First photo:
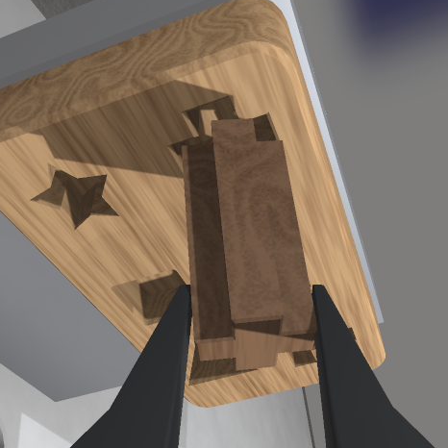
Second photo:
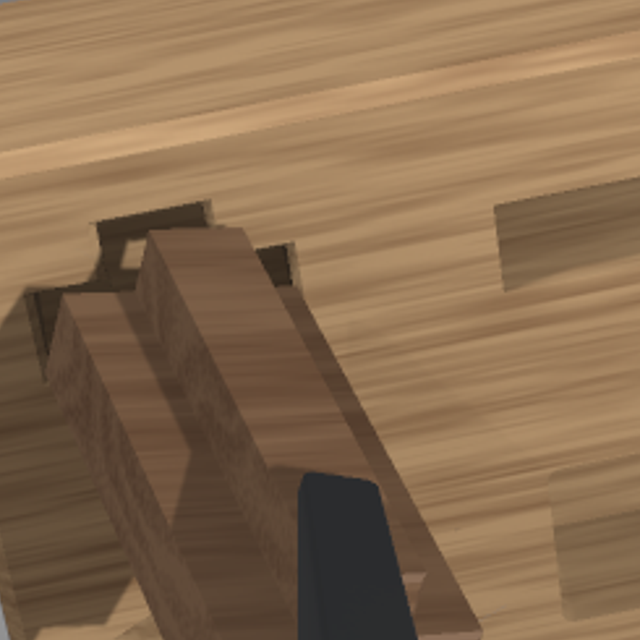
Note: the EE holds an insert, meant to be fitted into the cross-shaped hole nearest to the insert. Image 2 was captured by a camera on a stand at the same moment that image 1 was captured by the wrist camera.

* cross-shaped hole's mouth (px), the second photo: [168, 314]
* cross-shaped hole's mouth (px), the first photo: [226, 148]
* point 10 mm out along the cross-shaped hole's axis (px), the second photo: [180, 375]
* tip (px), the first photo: [232, 155]
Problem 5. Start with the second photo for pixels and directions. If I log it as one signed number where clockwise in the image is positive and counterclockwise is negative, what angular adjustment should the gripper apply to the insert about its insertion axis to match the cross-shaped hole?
-20°
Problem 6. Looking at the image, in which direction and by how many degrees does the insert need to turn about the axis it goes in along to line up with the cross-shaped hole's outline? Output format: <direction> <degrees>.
counterclockwise 20
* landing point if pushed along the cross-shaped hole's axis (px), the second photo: [165, 301]
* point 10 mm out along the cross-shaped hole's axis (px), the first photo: [226, 171]
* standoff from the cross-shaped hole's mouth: 4.0 mm
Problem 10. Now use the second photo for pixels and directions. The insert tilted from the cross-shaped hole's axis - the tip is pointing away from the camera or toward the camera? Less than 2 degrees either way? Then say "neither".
neither
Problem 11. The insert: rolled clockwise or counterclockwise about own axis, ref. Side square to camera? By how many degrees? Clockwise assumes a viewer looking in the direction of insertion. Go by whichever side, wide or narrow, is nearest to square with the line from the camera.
31 degrees clockwise
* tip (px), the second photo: [170, 325]
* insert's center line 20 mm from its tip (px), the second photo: [227, 443]
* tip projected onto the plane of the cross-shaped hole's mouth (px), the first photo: [232, 146]
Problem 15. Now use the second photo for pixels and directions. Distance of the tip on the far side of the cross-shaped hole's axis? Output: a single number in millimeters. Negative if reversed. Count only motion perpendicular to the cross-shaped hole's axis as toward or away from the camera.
-1.8
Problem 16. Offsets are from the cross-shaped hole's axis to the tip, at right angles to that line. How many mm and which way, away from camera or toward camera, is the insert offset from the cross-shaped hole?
1.8 mm toward the camera.
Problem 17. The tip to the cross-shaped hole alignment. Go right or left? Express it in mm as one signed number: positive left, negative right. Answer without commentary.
-0.1
